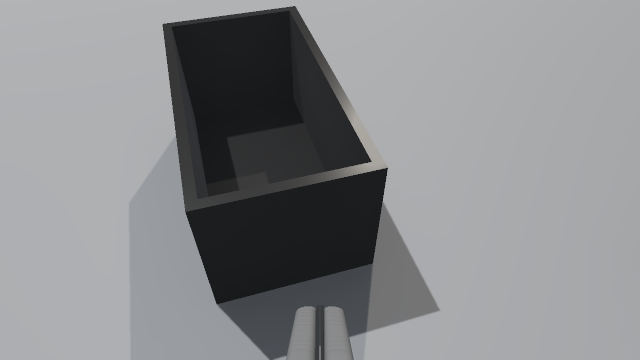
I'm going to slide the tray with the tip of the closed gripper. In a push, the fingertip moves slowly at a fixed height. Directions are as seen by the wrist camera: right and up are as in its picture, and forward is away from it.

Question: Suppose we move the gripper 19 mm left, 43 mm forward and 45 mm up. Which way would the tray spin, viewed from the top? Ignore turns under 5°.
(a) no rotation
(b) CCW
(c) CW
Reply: a

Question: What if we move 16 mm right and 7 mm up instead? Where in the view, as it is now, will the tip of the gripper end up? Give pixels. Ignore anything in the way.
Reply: [373, 289]

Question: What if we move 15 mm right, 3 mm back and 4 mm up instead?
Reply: [369, 304]
